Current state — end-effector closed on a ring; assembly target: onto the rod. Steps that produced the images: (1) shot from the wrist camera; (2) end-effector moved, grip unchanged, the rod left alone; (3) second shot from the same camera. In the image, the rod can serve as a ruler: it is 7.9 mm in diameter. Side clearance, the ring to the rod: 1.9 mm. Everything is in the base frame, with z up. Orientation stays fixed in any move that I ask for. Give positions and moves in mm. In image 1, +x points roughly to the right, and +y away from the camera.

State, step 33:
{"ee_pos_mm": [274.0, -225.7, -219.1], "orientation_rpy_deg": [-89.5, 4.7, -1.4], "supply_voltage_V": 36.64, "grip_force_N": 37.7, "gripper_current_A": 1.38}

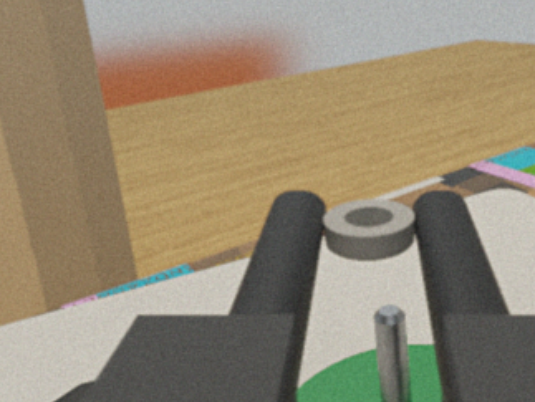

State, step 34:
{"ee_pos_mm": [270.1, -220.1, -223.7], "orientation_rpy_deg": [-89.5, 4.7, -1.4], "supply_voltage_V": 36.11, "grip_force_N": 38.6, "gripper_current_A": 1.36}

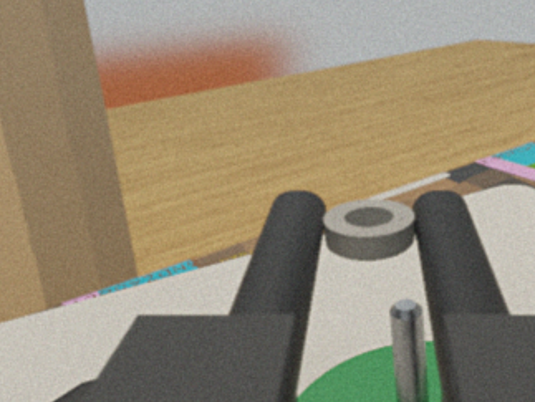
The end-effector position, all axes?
[270.1, -220.1, -223.7]
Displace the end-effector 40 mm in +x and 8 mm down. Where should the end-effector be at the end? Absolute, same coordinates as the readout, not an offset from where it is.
[310.1, -220.1, -231.7]
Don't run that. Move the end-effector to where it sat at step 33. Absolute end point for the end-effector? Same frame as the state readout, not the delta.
[274.0, -225.7, -219.1]
